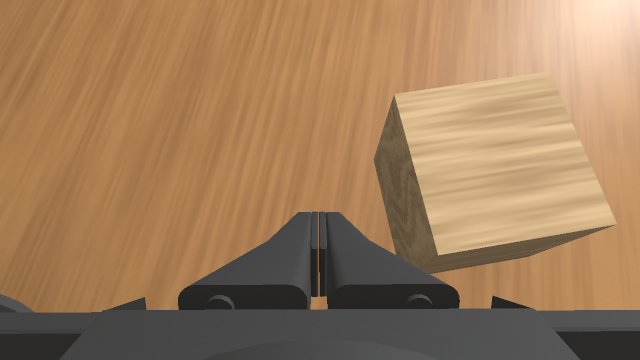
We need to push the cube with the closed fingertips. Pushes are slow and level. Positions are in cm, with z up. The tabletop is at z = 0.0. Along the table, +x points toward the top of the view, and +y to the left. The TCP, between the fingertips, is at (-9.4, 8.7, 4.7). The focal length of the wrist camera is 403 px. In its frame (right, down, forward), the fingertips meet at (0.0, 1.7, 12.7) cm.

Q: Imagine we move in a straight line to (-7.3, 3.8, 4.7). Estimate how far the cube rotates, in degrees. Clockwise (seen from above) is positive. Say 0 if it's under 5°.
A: 0

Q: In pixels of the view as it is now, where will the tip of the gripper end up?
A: (467, 169)

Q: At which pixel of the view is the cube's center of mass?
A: (468, 184)
